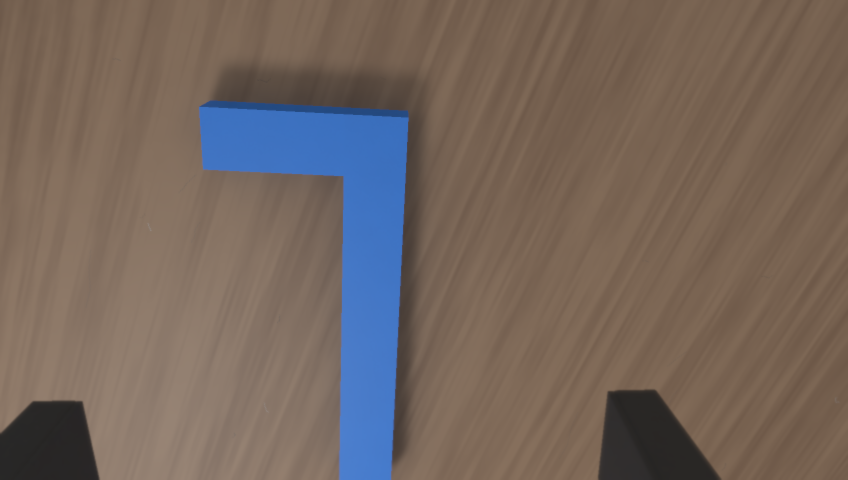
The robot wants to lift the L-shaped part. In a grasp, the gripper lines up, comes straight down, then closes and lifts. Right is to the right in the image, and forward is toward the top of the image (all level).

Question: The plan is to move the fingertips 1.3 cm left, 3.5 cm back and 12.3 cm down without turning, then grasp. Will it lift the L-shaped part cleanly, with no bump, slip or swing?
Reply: Yes.

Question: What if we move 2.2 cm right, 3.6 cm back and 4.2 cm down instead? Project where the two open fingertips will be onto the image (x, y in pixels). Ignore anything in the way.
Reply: (284, 454) and (628, 447)
